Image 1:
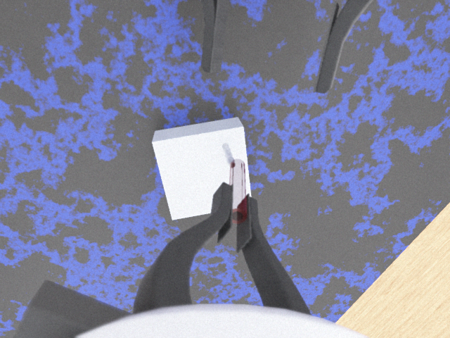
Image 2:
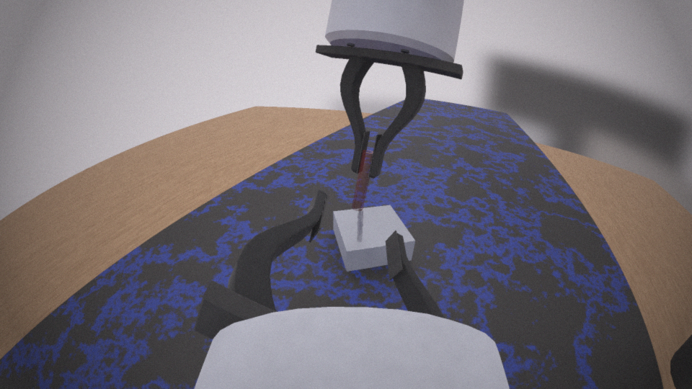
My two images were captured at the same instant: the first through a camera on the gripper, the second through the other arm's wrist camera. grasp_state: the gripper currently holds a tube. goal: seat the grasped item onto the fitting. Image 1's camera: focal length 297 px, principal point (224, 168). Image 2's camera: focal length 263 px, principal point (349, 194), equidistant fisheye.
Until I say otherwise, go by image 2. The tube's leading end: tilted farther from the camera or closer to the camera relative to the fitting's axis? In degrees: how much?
5.8° closer
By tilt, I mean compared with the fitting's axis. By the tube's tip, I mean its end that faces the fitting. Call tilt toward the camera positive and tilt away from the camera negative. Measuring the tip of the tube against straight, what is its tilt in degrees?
+5.8°
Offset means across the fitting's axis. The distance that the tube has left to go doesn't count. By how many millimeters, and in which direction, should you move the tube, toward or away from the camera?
1.0 mm away from the camera
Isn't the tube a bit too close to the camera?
Yes
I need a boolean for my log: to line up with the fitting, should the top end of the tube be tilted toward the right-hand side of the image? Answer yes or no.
no
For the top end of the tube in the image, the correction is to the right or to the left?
left
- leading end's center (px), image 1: (237, 165)
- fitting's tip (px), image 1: (232, 165)
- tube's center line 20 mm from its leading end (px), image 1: (237, 185)
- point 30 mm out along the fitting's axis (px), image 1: (241, 192)
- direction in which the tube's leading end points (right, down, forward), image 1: [0.04, -0.50, 0.86]
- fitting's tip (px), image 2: (360, 209)
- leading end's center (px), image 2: (357, 208)
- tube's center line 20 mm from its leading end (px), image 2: (362, 183)
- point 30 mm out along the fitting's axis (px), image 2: (362, 172)
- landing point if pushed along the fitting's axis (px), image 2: (357, 210)
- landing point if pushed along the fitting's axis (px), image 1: (237, 164)
